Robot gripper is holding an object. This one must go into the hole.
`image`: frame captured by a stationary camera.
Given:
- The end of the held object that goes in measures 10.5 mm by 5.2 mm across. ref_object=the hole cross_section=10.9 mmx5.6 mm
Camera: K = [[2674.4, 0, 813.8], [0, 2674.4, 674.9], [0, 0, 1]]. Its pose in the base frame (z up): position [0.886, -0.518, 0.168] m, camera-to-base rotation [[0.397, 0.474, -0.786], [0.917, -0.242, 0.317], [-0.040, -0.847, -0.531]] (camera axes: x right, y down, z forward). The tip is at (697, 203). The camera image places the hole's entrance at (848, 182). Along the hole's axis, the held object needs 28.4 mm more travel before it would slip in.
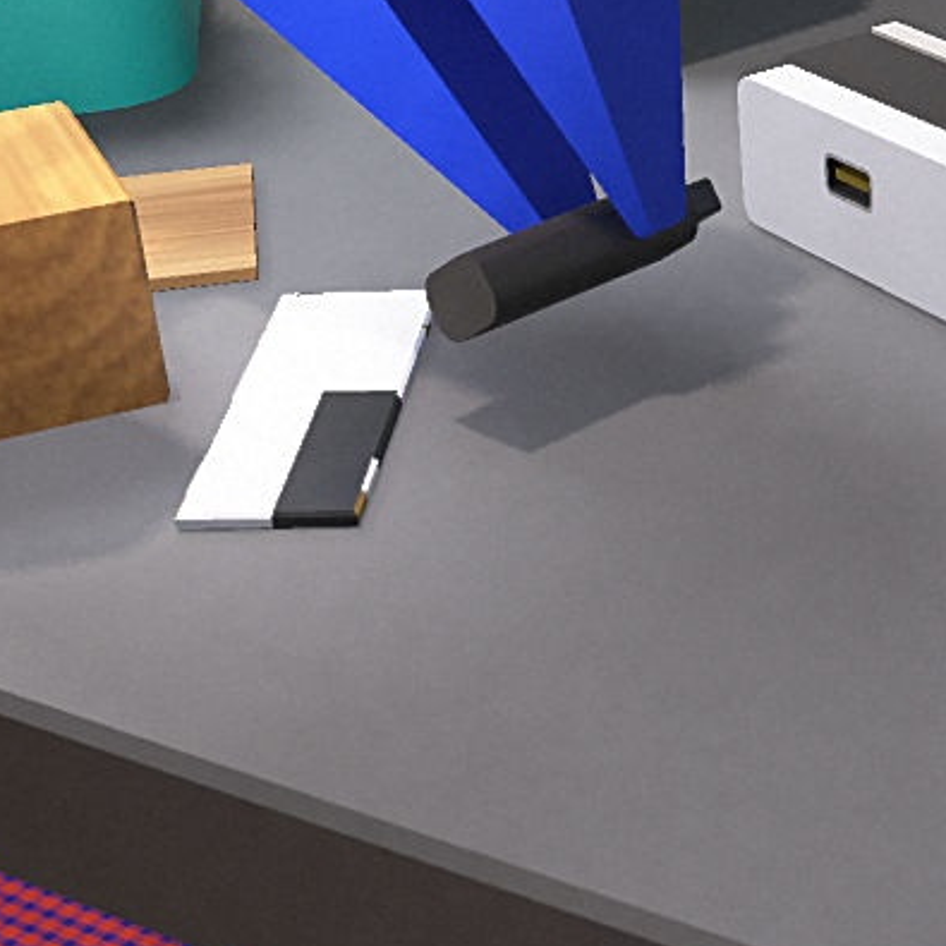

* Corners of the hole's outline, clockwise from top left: (826, 155), (869, 174), (870, 210), (827, 189)
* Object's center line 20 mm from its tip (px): (594, 245)
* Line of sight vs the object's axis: 51°
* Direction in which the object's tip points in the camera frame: [0.70, -0.40, 0.60]
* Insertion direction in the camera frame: [0.81, -0.34, 0.48]
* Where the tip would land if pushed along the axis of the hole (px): (853, 155)

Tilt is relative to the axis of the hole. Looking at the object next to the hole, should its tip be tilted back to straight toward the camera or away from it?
Its tip should be tilted back toward the camera.

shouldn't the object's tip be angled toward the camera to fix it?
yes

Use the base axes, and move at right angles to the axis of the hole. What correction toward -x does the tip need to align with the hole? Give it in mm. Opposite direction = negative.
2

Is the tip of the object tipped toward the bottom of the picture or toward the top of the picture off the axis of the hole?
Up

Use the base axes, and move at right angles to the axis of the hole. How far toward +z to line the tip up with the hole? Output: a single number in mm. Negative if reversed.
-5

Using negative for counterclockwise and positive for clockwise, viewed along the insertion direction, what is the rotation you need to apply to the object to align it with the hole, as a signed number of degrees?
+34°

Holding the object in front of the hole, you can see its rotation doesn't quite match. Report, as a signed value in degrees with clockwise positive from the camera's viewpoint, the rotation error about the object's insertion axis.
-34 degrees

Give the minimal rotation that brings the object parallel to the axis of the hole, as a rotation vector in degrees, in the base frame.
[0, 0, -9]

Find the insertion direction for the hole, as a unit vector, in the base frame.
[-0.22, 0.98, 0.00]

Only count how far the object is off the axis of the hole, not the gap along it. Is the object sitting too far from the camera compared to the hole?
No
